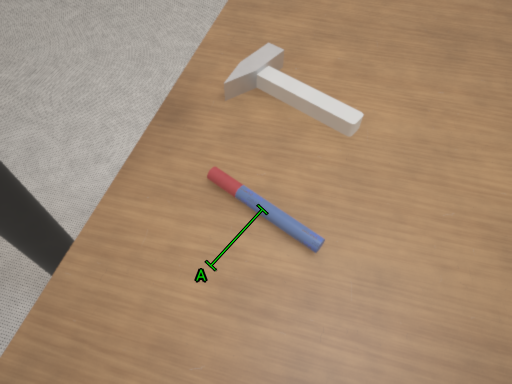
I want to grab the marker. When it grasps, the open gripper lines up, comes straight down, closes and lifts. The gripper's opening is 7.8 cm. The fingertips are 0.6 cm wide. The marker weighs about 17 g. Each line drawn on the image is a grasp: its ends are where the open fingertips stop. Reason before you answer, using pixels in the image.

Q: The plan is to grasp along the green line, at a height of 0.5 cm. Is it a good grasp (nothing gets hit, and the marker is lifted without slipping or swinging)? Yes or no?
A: Open fingertips: (210, 265) and (262, 209)
Way in: a finger hits the marker at (261, 201).
Answer: No
